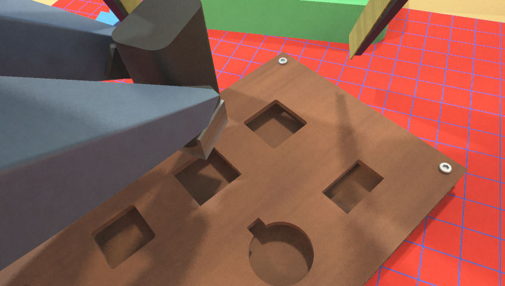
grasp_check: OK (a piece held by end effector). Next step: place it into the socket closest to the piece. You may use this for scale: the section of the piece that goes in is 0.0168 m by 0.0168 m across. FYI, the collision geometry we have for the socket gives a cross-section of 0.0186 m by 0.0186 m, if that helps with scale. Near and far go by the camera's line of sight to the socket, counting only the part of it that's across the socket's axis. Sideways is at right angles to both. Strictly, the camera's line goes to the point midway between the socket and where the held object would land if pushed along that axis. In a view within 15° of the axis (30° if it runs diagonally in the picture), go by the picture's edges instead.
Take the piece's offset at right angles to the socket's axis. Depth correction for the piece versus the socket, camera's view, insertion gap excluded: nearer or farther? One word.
nearer
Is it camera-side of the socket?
No.
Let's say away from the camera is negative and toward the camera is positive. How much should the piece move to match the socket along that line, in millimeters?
+6.3 mm
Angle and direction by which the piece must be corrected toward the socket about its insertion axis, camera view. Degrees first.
26.4° clockwise
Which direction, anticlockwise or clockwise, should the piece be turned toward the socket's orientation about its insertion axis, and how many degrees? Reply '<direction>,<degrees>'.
clockwise,26.4
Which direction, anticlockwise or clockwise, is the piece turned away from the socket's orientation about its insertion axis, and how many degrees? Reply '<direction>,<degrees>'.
anticlockwise,26.4
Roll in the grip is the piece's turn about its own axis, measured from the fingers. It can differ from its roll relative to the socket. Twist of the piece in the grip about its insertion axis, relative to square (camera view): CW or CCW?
CCW
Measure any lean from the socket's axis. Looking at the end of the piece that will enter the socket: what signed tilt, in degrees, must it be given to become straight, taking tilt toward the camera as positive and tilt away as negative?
1.9°
